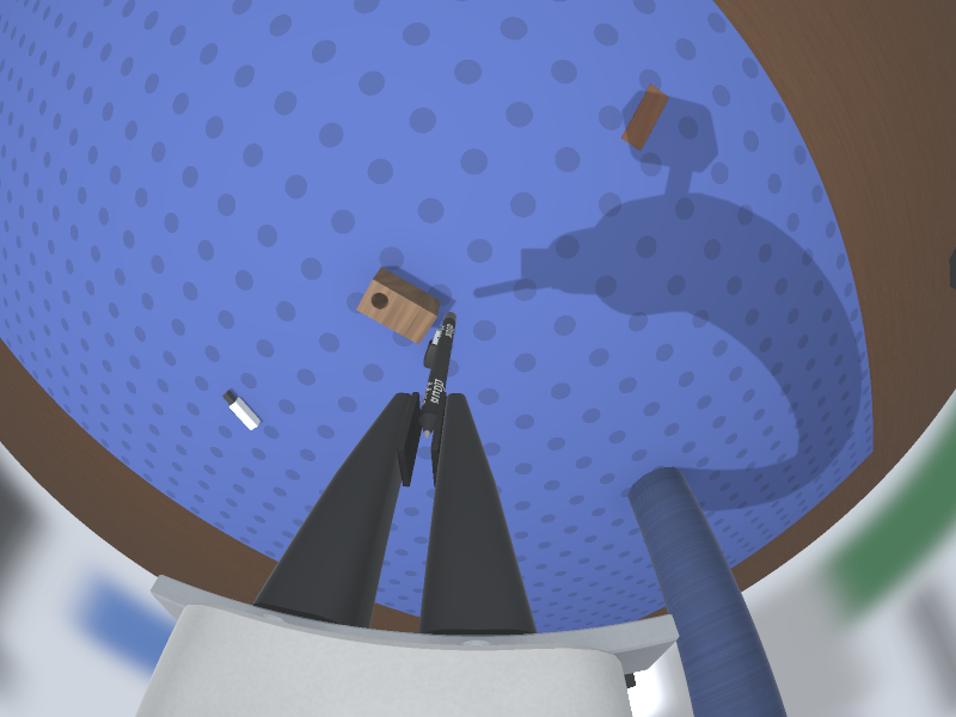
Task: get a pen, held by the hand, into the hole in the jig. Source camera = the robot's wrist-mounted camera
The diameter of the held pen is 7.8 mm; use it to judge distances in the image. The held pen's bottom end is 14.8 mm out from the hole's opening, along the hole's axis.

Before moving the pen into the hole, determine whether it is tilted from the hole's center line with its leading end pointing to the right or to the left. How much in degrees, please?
4 degrees right
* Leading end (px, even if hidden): (450, 317)
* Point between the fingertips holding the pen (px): (430, 410)
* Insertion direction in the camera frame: [-0.03, -0.51, 0.86]
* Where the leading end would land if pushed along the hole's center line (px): (451, 308)
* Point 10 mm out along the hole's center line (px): (376, 306)
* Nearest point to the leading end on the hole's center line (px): (375, 309)
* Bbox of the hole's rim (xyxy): [371, 293, 388, 308]
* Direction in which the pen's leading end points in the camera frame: [0.00, -0.42, 0.91]
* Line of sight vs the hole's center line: 25 degrees
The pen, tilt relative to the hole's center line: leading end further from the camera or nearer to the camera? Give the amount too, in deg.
5 degrees further
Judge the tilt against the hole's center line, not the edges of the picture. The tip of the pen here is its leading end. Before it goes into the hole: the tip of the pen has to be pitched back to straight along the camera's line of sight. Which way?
Toward the lens
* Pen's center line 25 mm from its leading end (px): (447, 331)
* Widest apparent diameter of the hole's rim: 17 px
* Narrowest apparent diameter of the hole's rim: 16 px
